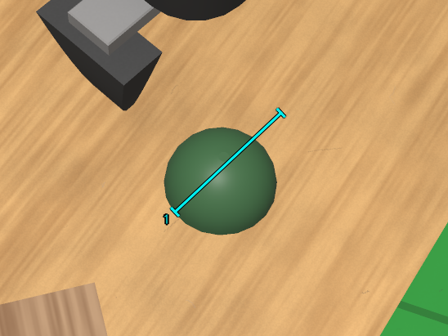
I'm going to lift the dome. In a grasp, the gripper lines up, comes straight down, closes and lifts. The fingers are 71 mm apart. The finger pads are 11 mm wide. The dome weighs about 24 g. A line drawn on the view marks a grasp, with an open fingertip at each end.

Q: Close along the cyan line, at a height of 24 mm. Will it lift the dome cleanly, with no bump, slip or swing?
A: No.
